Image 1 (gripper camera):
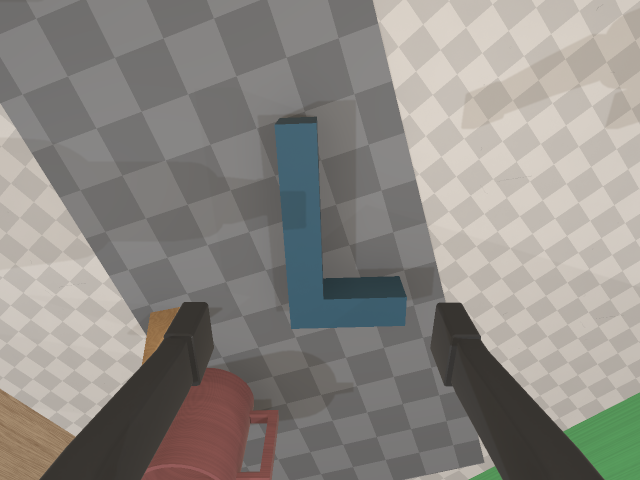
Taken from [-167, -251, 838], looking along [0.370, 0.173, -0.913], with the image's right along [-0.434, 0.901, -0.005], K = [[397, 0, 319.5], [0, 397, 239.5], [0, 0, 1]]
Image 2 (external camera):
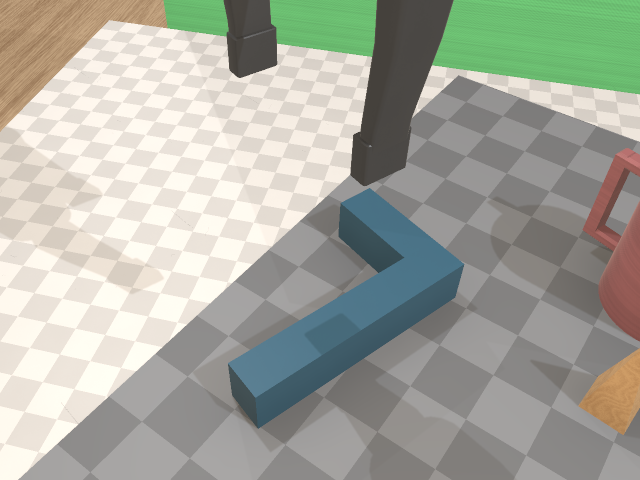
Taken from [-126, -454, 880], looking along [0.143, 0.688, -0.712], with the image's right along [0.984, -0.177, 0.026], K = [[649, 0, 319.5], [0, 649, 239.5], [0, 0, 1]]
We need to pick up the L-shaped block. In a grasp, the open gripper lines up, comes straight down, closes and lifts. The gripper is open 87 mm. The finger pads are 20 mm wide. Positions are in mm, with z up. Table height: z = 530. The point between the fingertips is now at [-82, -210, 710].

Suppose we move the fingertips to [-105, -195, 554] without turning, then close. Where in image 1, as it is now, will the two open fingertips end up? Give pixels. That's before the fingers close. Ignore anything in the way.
[295, 181] and [413, 181]

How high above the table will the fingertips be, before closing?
24 mm

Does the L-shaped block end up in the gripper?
No.

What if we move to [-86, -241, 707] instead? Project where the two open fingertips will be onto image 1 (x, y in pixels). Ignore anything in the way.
[141, 284] and [368, 285]

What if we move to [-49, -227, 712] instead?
[145, 374] and [356, 374]

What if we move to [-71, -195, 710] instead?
[237, 358] and [450, 359]

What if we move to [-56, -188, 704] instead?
[242, 379] and [439, 379]

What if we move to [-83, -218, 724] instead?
[180, 340] and [424, 341]

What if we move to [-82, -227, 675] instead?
[195, 267] and [381, 267]

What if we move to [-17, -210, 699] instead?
[171, 413] and [353, 414]
